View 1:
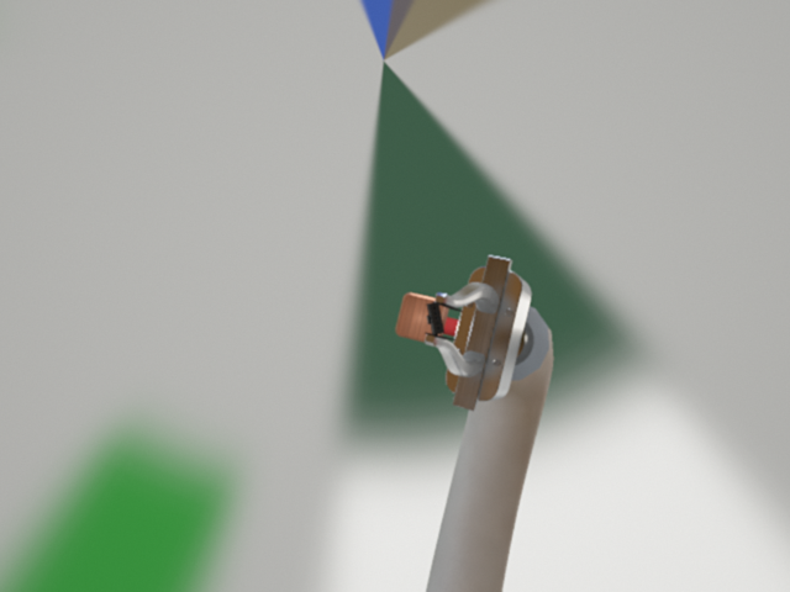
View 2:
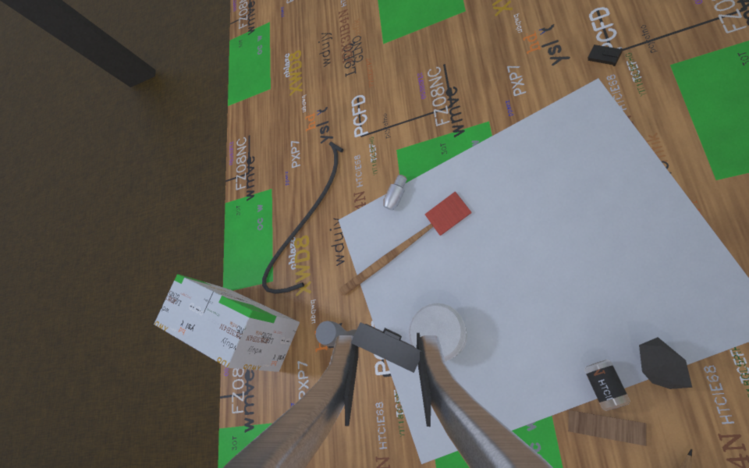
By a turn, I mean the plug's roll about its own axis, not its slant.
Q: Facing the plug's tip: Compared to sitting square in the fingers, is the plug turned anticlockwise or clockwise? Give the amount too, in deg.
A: anticlockwise, 25°

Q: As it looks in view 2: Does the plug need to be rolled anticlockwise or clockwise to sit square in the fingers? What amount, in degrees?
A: anticlockwise, 25°
